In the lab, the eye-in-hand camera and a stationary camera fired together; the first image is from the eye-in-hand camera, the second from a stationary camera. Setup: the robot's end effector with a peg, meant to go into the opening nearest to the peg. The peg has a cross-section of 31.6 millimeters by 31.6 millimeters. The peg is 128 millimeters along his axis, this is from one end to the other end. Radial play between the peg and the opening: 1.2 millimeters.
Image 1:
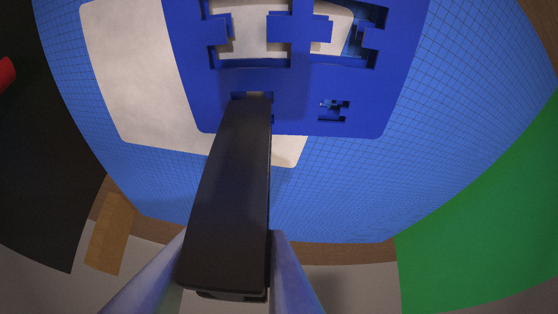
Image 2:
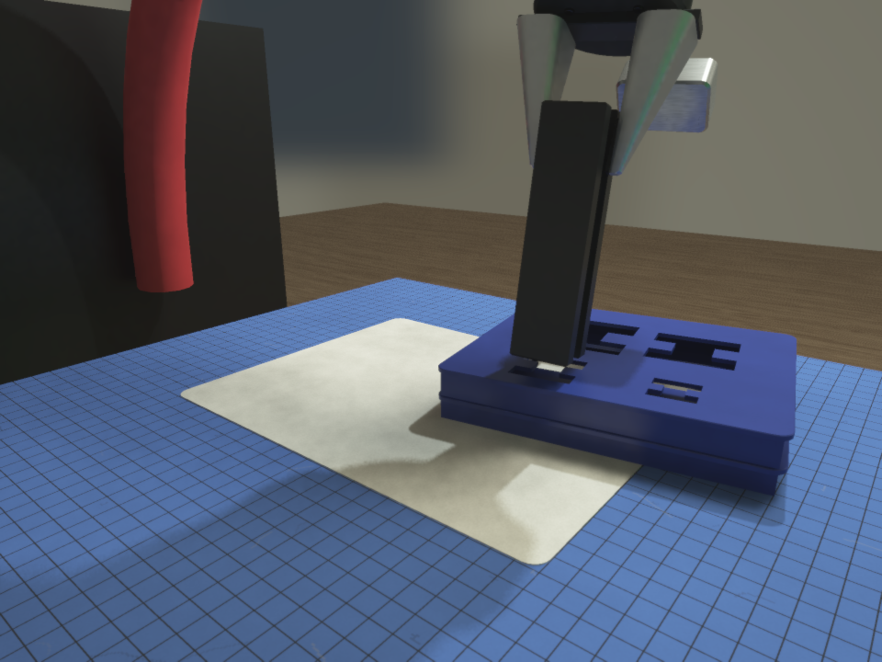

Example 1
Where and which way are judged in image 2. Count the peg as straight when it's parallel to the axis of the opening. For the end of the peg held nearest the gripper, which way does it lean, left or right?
right
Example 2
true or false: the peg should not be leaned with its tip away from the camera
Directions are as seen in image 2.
false
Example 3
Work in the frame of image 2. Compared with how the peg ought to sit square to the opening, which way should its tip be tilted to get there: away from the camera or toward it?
Away from the camera
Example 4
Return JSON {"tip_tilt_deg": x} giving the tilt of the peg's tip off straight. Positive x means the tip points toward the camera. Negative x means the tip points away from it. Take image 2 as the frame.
{"tip_tilt_deg": 6}
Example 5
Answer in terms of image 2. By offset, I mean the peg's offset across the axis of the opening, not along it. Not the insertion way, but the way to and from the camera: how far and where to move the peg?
2.0 mm farther from the camera
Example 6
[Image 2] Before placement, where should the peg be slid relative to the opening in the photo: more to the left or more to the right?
It should be slid more to the right.
